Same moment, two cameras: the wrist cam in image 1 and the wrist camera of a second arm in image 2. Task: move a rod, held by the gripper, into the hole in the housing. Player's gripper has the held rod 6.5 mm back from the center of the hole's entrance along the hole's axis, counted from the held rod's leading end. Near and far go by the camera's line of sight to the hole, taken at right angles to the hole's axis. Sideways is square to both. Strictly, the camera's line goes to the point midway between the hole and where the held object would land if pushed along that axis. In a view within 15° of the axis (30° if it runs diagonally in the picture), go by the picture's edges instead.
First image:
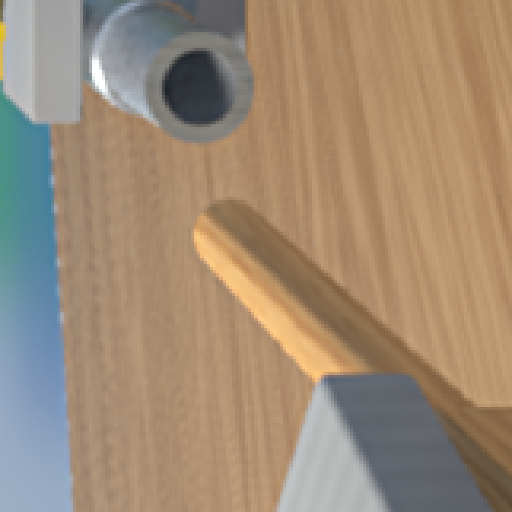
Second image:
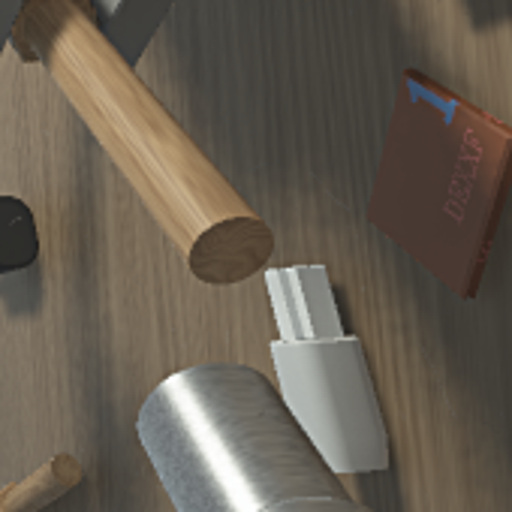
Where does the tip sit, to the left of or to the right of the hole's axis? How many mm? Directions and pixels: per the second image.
13.4 mm right
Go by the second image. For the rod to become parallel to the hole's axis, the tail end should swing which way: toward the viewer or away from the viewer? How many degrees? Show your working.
Tip at (231, 251)
50 mm back along its center line: (72, 49)
If it were straight, that would be at (81, 55)
The difference has a component of 10.0 px toward the viewer
At about 5.12 px/mm, that's 10.0 / 5.12 = 2.0 mm
Its tail end leans asin(2.0 / 50) = 2° that way, so its tip points away from the viewer
Final answer: 2 degrees away
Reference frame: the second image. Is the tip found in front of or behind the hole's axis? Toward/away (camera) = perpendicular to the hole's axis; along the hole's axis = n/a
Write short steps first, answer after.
The second image: tip at (231, 251), hole at (207, 415)
The first image: tip at (229, 234), hole at (199, 87)
Let g be the gap along the axis, d the offset away from the second image's camera, and s the offset to the right in the second image
s ≈ 13.4 mm
In the second image it looks 14.7 mm out along the axis: 0.79 g - 0.62 d + 0.03 s = 14.7
In the first image it looks 16.3 mm across the axis (down is positive): -0.99 d + 0.11 s = 16.3
Solving: g = 6.3 mm, d = -15.0 mm
Final answer: In front
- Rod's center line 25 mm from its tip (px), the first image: (311, 314)
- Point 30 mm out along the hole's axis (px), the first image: (298, 147)
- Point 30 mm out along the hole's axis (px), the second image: (112, 257)
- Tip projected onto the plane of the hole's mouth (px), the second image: (258, 287)
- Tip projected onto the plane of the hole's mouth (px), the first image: (210, 217)
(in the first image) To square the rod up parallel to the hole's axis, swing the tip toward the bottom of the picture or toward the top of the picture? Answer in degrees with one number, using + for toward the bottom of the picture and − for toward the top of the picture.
1
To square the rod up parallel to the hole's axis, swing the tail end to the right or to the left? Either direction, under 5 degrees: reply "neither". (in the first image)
neither
